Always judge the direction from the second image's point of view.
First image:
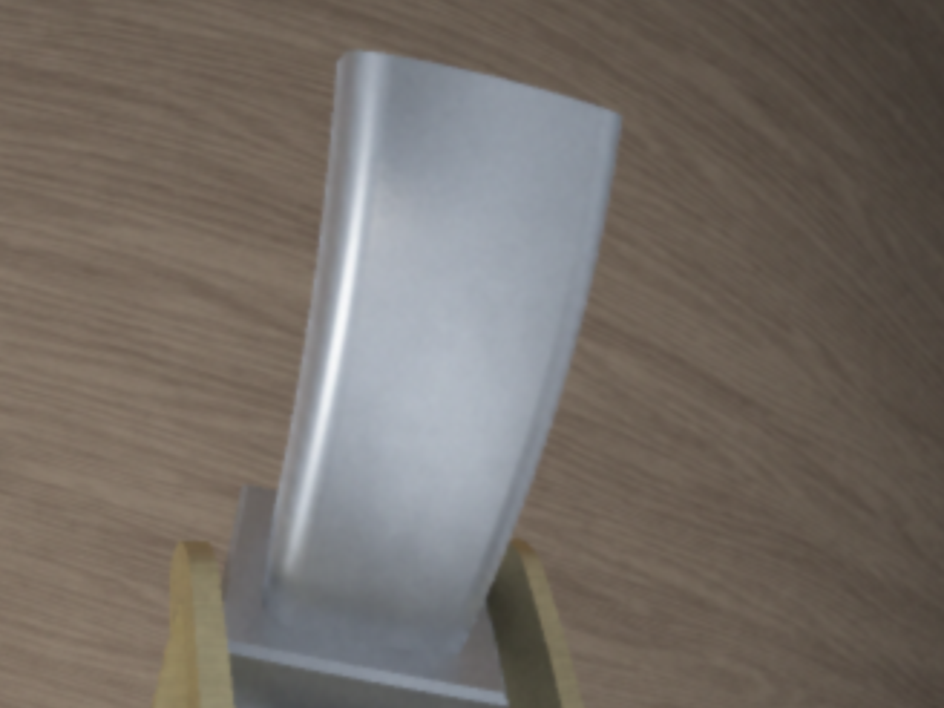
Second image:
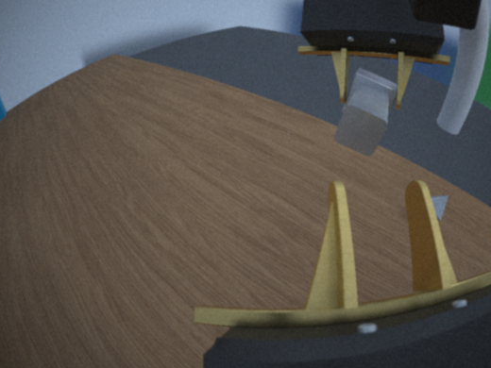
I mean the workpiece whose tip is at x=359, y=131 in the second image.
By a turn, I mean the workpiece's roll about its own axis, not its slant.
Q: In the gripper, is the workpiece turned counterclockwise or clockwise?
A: Clockwise

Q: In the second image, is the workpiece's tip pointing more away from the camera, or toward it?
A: Toward
